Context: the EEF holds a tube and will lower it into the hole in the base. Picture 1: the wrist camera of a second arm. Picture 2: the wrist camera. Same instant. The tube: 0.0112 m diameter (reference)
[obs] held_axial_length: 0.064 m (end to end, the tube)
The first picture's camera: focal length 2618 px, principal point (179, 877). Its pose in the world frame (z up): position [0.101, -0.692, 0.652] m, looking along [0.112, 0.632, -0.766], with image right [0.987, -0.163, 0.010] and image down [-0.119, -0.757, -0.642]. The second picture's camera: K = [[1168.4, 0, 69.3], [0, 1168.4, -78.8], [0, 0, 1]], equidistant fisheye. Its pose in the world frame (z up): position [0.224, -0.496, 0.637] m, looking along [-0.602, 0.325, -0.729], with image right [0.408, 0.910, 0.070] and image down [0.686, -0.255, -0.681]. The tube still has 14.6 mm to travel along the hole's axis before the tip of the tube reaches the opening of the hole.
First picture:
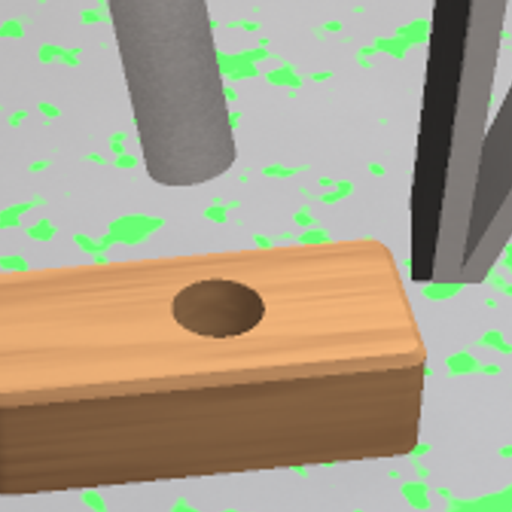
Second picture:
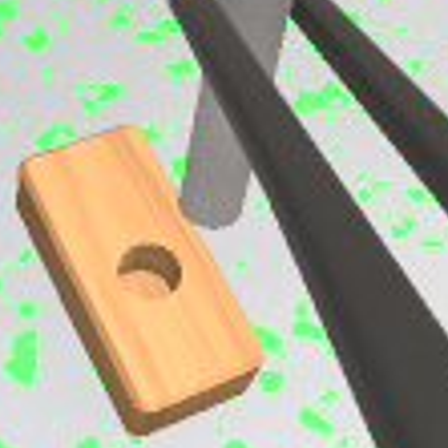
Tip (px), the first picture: (191, 160)
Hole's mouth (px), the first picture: (218, 308)
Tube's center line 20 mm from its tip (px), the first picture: (159, 12)
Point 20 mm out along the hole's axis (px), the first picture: (221, 172)
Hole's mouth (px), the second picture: (149, 271)
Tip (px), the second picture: (210, 204)
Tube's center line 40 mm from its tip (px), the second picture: (248, 29)
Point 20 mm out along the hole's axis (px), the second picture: (165, 219)
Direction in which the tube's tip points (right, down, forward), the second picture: [-0.07, 0.82, 0.57]
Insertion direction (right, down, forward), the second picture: [-0.07, 0.68, 0.73]
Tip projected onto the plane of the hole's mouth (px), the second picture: (196, 243)
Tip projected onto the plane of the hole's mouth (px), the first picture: (189, 258)
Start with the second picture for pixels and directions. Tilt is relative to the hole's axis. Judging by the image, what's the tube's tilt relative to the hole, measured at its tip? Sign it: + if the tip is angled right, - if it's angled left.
4°
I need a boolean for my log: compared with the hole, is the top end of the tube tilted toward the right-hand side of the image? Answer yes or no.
no
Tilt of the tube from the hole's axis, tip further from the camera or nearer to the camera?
Nearer
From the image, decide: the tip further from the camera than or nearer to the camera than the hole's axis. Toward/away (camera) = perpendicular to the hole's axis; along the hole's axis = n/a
Further
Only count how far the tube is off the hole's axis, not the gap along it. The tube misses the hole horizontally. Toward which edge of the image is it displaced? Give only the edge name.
right
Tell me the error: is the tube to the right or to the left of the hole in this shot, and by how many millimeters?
To the right, 6.5 millimeters
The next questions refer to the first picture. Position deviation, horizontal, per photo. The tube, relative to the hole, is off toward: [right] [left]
Left
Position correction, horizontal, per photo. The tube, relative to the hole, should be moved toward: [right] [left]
Right
